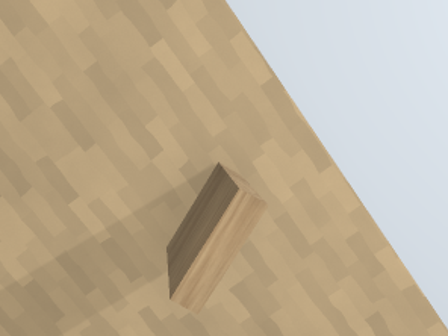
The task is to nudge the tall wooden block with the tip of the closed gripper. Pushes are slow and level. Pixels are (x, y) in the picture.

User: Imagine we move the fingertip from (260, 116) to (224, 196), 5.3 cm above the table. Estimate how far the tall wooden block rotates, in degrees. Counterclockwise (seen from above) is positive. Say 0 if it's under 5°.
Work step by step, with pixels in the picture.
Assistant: In the picture, it goes mostly down.
The center of mass is at (209, 229). Projected to the push's height, it's at (211, 236).
The push's line passes through the center of mass.
Pushing down, through the center of mass, slides it with almost no turn.
Answer: 0
